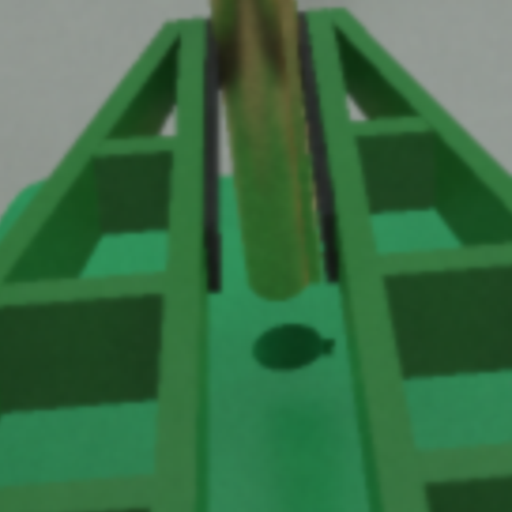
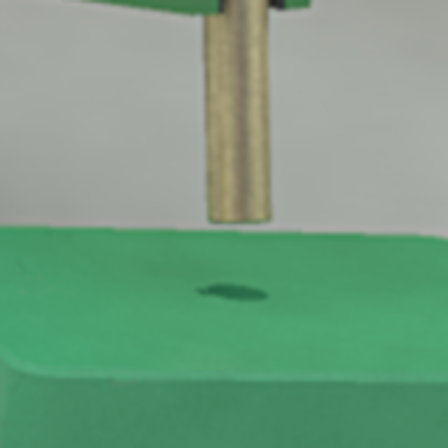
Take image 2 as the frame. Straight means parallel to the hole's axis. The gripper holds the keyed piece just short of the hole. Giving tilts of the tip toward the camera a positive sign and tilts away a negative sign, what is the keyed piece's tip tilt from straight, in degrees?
+11°
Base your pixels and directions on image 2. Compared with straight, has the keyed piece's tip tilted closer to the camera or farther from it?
Closer to the camera.
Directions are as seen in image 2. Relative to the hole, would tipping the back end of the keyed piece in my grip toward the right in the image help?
Yes
